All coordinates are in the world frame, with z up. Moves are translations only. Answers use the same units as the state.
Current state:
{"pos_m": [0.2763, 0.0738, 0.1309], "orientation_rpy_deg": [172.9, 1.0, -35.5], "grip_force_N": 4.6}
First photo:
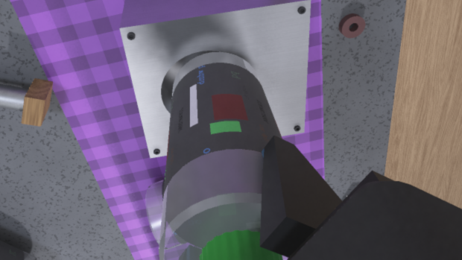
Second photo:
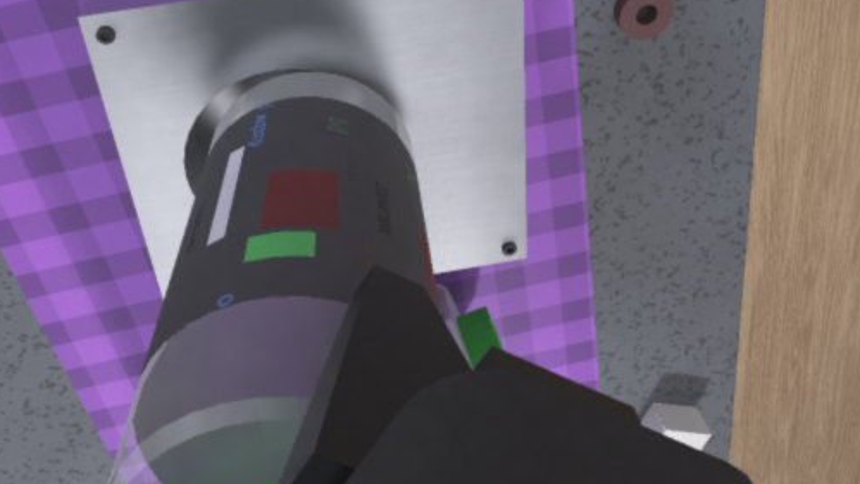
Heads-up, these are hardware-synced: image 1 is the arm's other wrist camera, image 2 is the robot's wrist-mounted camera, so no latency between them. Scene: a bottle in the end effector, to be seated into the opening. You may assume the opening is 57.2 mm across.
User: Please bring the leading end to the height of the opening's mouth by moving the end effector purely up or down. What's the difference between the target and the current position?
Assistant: [0.0000, 0.0000, -0.0033]
